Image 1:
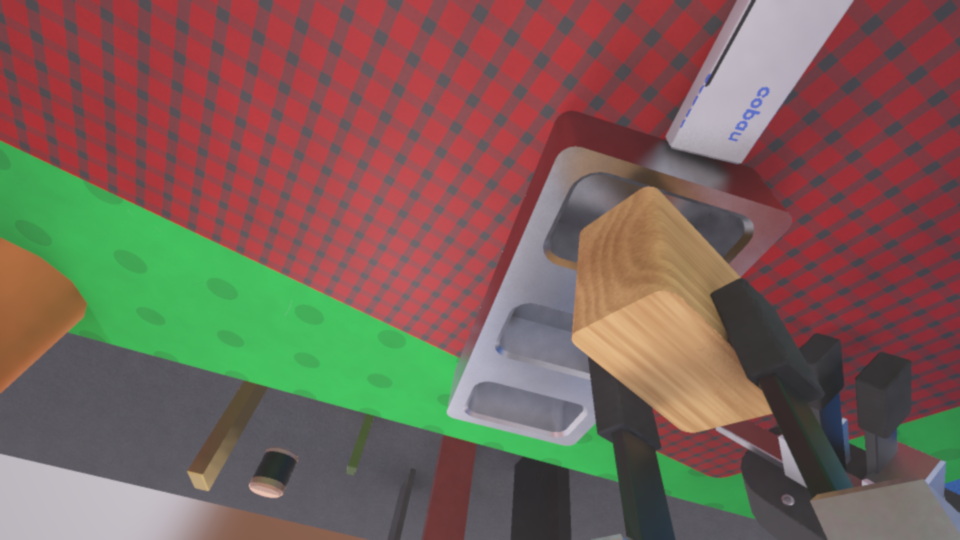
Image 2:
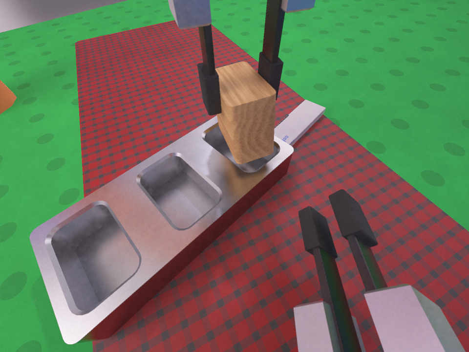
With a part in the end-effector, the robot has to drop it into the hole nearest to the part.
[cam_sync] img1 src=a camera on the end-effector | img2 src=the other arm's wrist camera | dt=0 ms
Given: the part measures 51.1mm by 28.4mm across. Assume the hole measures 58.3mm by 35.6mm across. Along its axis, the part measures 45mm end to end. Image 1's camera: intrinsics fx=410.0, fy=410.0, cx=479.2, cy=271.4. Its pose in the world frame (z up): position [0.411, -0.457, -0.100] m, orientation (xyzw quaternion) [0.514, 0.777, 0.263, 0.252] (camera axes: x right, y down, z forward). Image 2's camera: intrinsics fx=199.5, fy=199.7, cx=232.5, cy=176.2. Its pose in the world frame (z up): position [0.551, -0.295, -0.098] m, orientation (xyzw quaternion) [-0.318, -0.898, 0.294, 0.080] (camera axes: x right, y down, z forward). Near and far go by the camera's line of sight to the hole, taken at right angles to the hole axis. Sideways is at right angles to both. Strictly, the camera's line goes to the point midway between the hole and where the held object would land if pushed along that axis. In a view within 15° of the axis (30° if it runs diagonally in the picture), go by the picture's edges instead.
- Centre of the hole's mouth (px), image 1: (642, 242)
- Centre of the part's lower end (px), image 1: (661, 259)
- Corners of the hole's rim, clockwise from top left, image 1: (584, 172), (757, 225), (690, 298), (542, 256)
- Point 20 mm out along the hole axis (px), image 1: (654, 282)
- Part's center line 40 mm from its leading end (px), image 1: (676, 357)
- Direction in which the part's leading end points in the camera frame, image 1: [0.22, -0.65, 0.73]
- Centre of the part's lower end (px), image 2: (244, 137)
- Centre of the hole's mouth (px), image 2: (239, 141)
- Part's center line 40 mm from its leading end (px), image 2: (238, 88)
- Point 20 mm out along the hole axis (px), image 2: (239, 121)
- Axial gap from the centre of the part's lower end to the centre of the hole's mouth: 7.2 mm
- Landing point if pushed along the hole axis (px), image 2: (244, 144)
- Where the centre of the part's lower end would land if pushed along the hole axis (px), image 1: (656, 246)
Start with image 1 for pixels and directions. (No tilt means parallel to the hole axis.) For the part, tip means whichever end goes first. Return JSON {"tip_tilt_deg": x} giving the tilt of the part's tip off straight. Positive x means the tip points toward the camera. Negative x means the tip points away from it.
{"tip_tilt_deg": -3}
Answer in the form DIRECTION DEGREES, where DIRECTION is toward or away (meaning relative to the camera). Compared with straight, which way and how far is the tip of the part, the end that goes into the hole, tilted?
away 3
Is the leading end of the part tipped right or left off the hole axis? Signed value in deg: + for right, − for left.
5
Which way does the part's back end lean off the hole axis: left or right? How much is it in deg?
Left, 5°
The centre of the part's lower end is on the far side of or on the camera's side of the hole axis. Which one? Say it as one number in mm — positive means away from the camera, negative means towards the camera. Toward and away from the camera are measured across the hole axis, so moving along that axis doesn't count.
3.4
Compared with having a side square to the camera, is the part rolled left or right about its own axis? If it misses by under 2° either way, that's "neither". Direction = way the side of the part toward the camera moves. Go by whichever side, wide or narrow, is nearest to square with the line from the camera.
Left
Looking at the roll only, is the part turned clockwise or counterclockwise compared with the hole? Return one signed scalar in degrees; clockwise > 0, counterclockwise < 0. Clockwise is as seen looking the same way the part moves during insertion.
25
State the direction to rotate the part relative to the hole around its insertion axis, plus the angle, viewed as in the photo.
counterclockwise, 25°
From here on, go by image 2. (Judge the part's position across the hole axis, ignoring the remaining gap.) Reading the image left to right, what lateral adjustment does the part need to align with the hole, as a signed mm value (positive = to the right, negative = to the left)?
-3.6 mm
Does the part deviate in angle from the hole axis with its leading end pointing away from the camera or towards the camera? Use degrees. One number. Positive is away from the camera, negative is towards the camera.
-4
